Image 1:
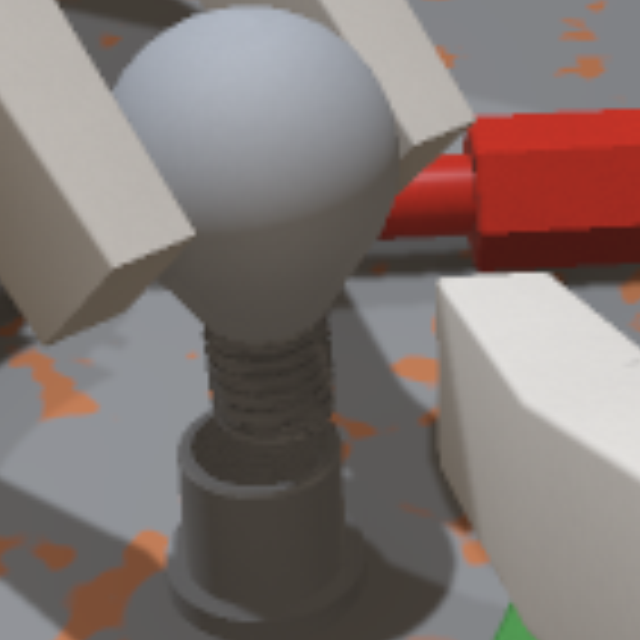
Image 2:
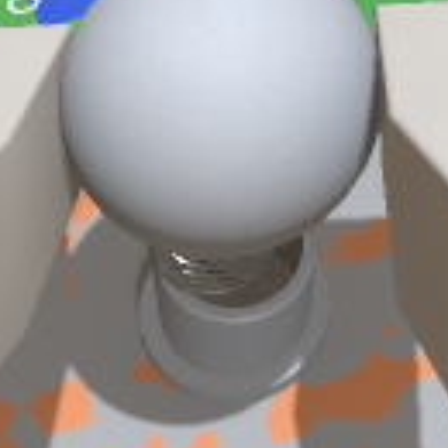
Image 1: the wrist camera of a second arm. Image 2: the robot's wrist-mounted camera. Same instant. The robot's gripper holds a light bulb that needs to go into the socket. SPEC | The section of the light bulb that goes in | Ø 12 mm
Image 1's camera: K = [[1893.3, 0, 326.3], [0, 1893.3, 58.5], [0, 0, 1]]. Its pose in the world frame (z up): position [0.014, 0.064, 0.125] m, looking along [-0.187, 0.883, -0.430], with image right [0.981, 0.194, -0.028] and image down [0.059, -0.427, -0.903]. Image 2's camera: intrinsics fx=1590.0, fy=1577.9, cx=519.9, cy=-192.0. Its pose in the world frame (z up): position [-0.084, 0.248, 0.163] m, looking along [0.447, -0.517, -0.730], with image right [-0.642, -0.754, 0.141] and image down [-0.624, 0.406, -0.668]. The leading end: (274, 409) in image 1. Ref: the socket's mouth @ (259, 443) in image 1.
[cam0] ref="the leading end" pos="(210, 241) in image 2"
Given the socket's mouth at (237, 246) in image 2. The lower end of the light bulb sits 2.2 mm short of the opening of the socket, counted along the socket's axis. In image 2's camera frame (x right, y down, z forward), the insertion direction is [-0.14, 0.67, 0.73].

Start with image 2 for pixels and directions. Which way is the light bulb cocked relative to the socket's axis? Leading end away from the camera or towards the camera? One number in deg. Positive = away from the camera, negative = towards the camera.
1
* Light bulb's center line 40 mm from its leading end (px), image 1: (235, 31)
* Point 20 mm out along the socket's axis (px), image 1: (250, 262)
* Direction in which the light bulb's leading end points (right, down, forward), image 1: [0.07, 0.89, 0.44]
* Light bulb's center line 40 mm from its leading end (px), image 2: (231, 13)
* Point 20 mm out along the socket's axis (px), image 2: (239, 142)
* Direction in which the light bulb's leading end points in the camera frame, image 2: [-0.18, 0.65, 0.74]
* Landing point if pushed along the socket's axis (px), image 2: (210, 251)
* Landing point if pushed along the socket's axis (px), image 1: (275, 429)
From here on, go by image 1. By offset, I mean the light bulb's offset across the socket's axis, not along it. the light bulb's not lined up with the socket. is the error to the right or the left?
to the right
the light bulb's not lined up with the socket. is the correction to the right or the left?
to the left
